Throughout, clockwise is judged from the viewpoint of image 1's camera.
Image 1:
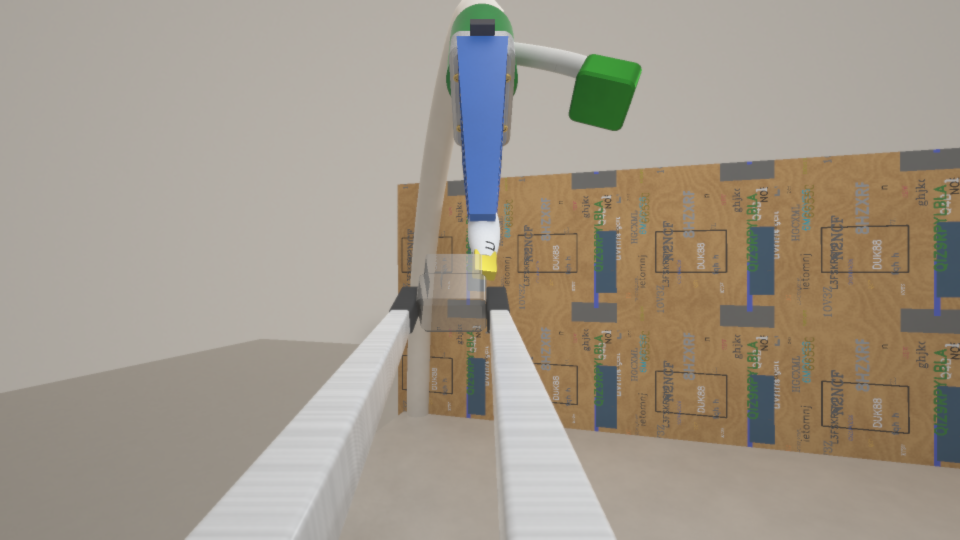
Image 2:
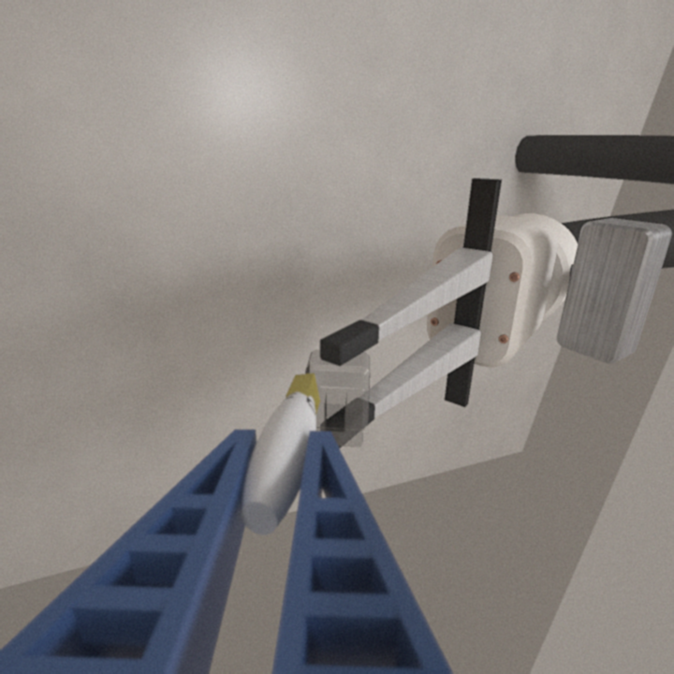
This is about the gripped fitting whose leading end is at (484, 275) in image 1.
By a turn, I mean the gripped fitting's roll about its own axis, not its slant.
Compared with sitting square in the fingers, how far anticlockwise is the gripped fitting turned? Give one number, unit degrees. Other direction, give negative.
-10
